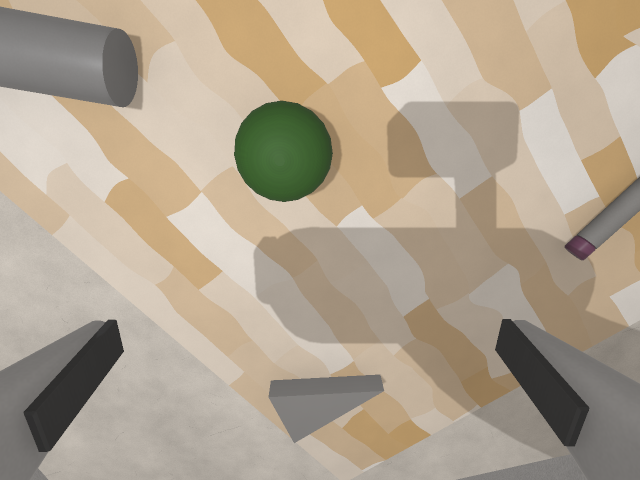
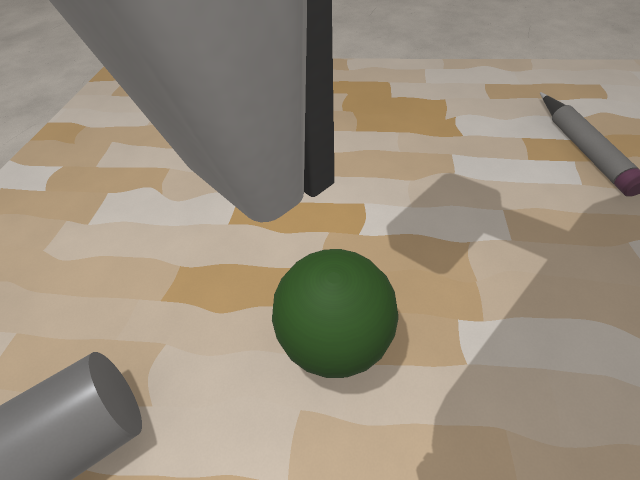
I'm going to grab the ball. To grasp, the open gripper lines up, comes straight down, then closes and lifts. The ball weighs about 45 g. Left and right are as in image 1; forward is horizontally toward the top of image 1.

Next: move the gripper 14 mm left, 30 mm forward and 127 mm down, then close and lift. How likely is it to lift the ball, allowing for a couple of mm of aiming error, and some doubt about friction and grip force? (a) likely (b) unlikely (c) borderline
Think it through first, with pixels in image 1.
Open fingertips: (196, 150) and (375, 152)
Their height above the table: 17 mm
Way in: clear.
The fingers overlap it by 36 mm from their tips.
Width at the pads: 52 mm
Once gripped, the pads press on it head-on.
Weight: about 45 g
Center of mass: (283, 152), 1 mm horizontally from the middle of where it's gripped
The pads can hold that.
Answer: a

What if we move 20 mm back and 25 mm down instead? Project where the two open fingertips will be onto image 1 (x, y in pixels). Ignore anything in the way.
(168, 339) and (453, 338)

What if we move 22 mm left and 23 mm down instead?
(87, 292) and (398, 292)

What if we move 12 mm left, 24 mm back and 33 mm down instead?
(145, 334) and (413, 333)

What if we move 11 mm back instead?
(130, 368) and (490, 366)

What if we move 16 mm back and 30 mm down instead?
(171, 321) and (450, 320)

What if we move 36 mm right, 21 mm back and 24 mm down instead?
(271, 340) and (554, 339)

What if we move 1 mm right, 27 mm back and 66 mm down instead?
(206, 295) and (422, 295)

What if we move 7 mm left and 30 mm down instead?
(144, 281) and (437, 281)
